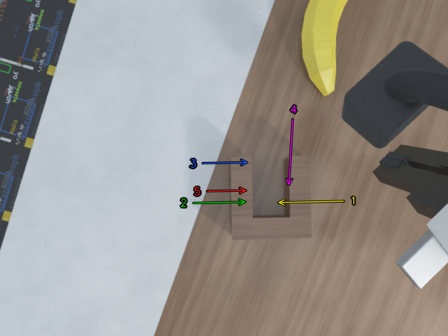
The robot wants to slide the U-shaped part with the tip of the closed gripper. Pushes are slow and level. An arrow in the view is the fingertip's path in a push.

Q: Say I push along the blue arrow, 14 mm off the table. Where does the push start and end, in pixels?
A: From (202, 163) to (246, 162)

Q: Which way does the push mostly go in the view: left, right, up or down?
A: right

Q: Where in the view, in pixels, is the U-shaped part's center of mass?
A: (269, 202)

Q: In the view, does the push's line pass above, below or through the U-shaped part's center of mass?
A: Above it

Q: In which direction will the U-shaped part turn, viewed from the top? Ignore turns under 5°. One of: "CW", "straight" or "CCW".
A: CW
